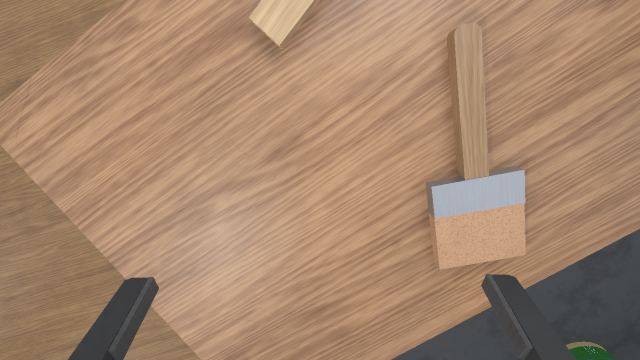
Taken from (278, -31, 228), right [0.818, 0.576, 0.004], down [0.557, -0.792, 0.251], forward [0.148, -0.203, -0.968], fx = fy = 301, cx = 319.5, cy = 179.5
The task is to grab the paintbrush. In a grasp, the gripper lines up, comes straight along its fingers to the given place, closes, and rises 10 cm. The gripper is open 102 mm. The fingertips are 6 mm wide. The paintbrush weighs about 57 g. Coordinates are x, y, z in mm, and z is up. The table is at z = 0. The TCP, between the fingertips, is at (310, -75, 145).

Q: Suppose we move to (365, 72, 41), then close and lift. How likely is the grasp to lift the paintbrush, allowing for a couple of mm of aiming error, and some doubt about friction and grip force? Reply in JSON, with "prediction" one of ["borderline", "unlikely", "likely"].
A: {"prediction": "unlikely"}

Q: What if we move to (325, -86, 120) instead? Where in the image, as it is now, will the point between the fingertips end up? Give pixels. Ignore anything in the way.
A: (334, 283)

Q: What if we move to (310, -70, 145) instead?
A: (330, 267)

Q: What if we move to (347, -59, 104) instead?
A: (407, 245)

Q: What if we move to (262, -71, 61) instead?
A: (254, 146)

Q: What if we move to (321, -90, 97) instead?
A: (320, 258)

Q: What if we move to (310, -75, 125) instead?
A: (319, 249)
